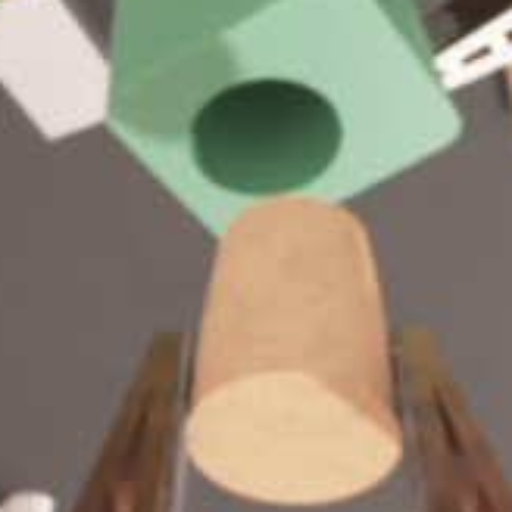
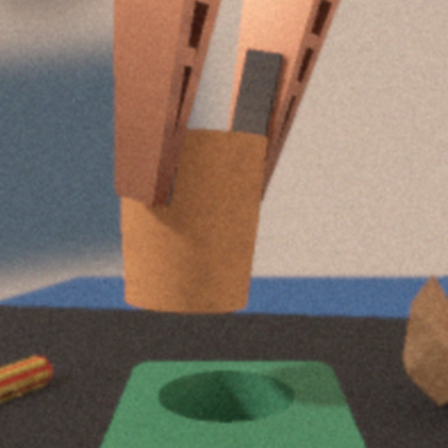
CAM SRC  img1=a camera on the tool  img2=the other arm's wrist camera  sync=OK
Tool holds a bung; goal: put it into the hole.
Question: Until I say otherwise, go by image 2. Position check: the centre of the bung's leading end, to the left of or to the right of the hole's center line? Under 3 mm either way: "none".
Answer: left
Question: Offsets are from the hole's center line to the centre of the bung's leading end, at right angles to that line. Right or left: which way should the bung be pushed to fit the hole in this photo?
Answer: It should be pushed to the right.
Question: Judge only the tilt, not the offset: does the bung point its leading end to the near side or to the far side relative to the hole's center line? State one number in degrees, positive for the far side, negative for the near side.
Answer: -5
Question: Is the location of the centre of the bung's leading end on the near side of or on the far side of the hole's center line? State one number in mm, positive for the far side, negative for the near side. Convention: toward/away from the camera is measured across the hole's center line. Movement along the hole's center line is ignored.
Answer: +1.6
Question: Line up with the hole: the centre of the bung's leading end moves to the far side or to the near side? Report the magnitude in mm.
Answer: 1.6 mm to the near side
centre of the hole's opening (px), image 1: (265, 139)
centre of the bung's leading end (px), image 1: (293, 248)
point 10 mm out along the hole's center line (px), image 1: (271, 185)
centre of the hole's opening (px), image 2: (226, 394)
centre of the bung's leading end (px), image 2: (186, 302)
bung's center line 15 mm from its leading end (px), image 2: (190, 216)
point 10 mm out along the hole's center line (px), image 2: (226, 338)
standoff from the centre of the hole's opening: 16.0 mm
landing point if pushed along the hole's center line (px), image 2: (187, 391)
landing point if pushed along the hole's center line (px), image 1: (282, 170)
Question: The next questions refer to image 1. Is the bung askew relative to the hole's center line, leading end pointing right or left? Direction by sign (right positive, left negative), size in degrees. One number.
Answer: +6
